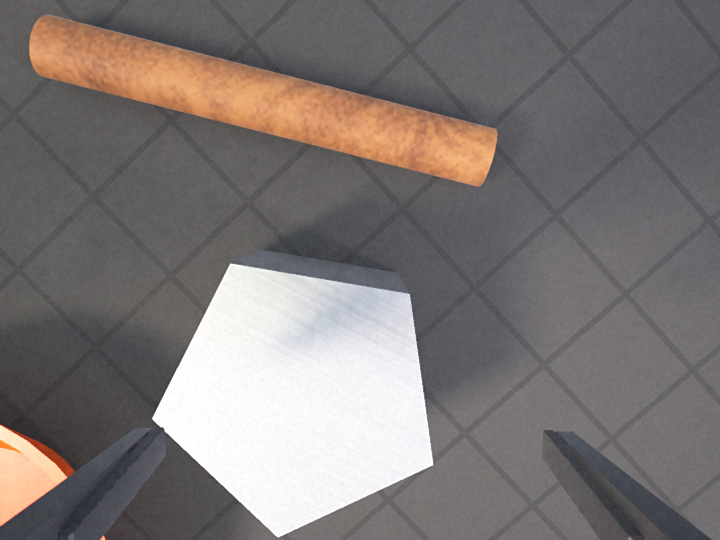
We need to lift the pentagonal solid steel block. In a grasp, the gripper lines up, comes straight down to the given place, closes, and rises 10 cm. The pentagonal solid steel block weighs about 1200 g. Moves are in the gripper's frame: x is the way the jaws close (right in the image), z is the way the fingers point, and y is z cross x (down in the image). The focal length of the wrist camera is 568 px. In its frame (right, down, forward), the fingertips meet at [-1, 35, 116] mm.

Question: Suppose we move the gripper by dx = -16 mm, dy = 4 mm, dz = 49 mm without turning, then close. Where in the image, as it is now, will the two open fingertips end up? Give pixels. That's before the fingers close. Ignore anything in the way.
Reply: [169, 384] and [433, 386]

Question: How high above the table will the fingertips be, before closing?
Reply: 23 mm

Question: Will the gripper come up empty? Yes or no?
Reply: No

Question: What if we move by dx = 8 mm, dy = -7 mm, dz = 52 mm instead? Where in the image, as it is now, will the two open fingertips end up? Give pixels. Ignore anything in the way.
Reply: [252, 345] and [514, 347]
